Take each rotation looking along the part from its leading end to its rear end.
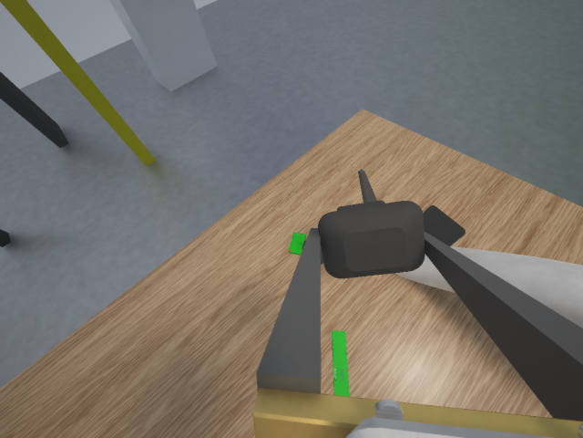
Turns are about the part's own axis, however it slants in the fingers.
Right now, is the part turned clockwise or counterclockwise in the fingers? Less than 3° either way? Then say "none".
clockwise
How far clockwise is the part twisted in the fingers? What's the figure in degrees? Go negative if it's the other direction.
11
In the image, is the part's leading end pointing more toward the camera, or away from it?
away
